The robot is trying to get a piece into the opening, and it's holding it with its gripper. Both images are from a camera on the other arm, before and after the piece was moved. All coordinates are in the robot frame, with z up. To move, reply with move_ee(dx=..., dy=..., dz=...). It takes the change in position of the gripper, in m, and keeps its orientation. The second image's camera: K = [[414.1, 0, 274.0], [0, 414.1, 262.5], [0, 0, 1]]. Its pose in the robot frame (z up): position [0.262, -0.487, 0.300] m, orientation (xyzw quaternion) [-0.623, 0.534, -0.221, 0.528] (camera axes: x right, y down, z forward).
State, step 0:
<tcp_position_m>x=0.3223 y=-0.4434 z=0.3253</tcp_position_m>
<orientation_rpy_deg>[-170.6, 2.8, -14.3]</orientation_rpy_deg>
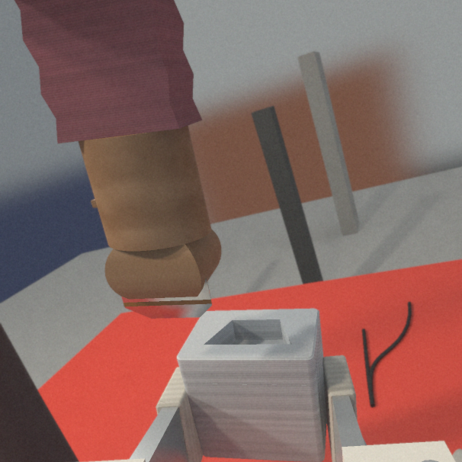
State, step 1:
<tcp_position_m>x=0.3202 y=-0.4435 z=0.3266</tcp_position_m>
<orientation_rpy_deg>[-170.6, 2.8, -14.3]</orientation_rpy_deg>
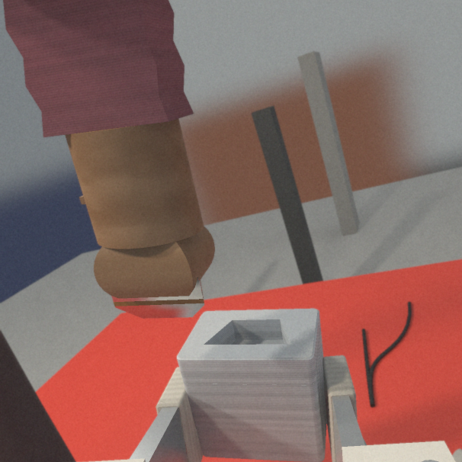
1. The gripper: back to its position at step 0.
move_ee(dx=0.0021, dy=0.0001, dz=-0.0013)
